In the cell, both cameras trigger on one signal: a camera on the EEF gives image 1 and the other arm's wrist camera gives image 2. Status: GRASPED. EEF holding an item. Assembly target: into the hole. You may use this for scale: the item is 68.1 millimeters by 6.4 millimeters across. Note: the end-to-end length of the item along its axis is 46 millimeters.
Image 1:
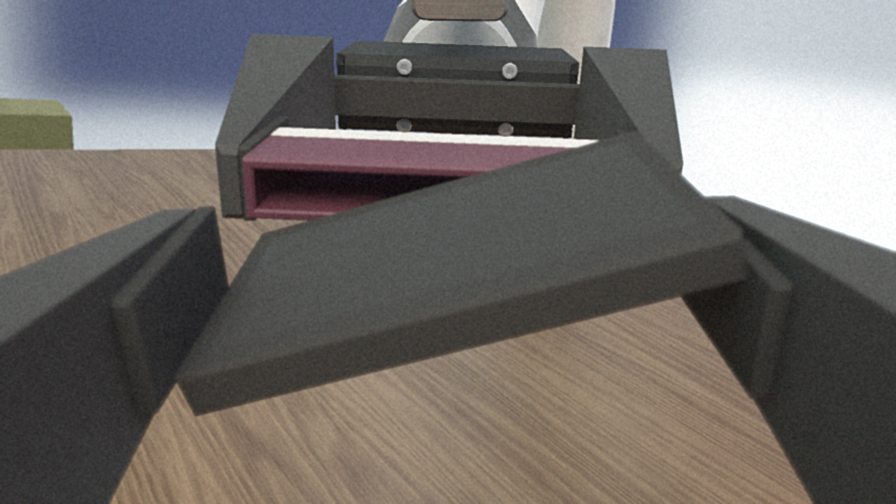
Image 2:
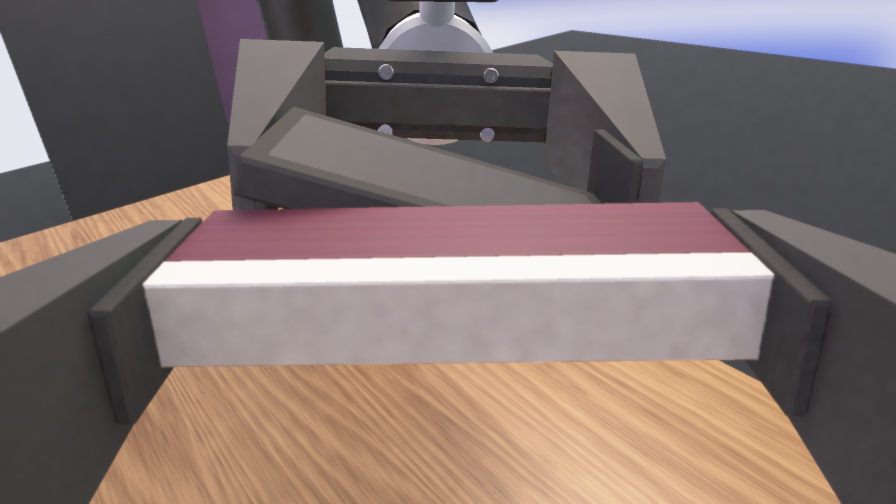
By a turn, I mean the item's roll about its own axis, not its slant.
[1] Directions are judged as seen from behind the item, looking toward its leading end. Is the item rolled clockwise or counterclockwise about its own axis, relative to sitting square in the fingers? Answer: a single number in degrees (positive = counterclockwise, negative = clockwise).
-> 15

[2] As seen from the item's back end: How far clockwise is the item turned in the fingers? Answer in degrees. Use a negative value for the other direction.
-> -15
